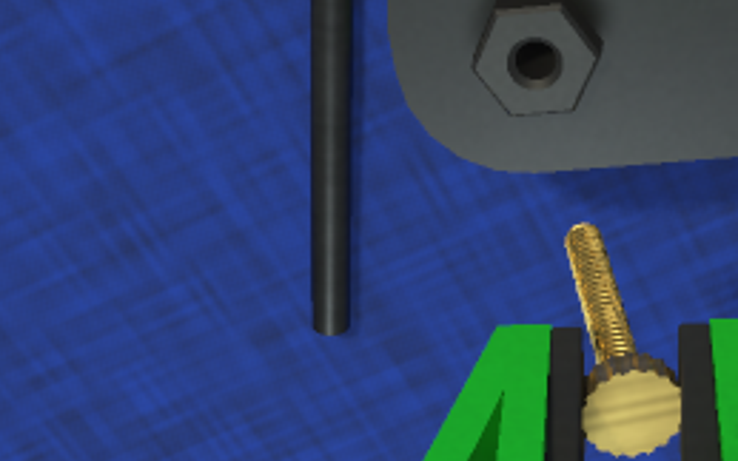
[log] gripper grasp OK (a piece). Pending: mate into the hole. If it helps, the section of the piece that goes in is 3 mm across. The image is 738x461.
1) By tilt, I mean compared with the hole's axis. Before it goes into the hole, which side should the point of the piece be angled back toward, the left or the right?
It should be angled back toward the right.
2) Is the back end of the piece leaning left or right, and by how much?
Right, 11°
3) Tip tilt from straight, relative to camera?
2° away from the camera.
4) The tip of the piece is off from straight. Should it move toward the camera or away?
toward
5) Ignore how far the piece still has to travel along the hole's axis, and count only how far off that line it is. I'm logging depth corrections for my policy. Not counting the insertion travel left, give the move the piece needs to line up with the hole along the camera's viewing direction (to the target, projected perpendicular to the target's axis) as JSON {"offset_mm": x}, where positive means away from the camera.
{"offset_mm": -6.0}
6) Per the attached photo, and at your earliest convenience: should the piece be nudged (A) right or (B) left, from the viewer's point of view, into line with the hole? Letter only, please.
B
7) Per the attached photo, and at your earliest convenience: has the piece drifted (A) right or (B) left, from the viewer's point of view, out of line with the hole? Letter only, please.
A
